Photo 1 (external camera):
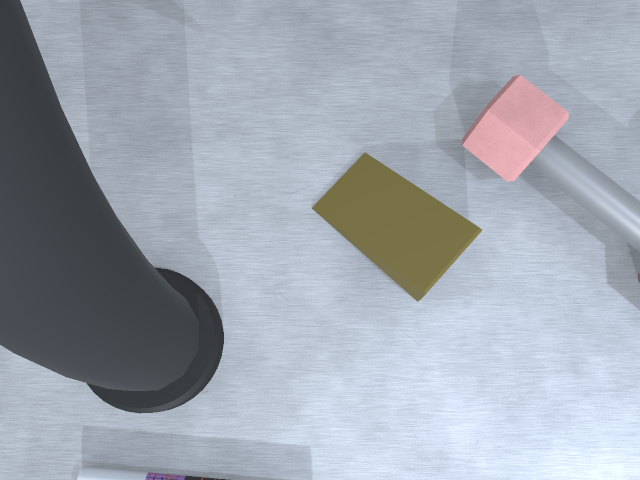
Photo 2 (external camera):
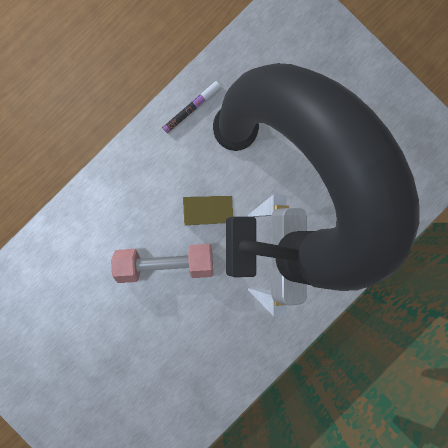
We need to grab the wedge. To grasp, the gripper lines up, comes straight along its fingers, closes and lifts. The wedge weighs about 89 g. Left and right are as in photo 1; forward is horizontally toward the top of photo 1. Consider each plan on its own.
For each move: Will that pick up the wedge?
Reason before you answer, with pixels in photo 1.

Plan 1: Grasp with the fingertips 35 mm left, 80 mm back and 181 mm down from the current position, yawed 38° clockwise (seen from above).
Open fingertips: (262, 199) and (419, 182)
Their height above the table: 8 mm
Way in: clear.
The fingers overlap it by 7 mm from their tips.
They meet a corner or a slope.
That's too steep for friction to hold.
Answer: No

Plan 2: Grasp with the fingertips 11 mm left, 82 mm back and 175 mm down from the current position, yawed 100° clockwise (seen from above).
Open fingertips: (333, 128) and (426, 255)
Their height above the table: 13 mm
Way in: a finger hits the wedge at (456, 236).
Answer: No

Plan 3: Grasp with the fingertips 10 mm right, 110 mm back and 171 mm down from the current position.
Open fingertips: (353, 286) and (467, 175)
Their height above the table: 17 mm
Way in: clear.
The fingers overlap it by 8 mm from their tips.
Width at the pads: 54 mm
Once gripped, the pads press on it head-on.
Weight: about 89 g
Center of mass: (407, 234)
The pads can hold that.
Answer: Yes

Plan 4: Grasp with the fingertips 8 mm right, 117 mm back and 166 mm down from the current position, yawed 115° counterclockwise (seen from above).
Open fingertips: (332, 211) and (490, 268)
Their height above the table: 22 mm
Way in: clear.
The fingers overlap it by 18 mm from their tips.
They meet a corner or a slope.
That's too steep for friction to hold.
Answer: No

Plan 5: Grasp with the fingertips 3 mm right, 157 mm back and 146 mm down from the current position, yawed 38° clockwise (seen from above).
Open fingertips: (318, 306) and (497, 287)
Their height above the table: 42 mm
Way in: clear.
Between the pads: nothing. They close 4 mm short of it.
Answer: No

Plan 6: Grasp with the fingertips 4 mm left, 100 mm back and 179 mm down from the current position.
Open fingertips: (331, 273) and (444, 165)
Their height above the table: 9 mm
Way in: clear.
The fingers overlap it by 10 mm from their tips.
Width at the pads: 54 mm
Once gripped, the pads press on it head-on.
Weight: about 89 g
Center of mass: (407, 234)
The pads can hold that.
Answer: Yes

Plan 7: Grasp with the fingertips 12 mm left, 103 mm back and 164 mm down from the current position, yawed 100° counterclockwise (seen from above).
Open fingertips: (310, 170) and (448, 264)
Their height above the table: 24 mm
Way in: a finger hits the wedge at (442, 275).
Answer: No

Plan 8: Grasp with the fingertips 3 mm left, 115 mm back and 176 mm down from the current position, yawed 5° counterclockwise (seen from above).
Open fingertips: (337, 300) and (442, 181)
Their height above the table: 12 mm
Way in: clear.
The fingers overlap it by 11 mm from their tips.
Width at the pads: 54 mm
Once gripped, the pads press on it head-on.
Weight: about 89 g
Center of mass: (407, 234)
The pads can hold that.
Answer: Yes
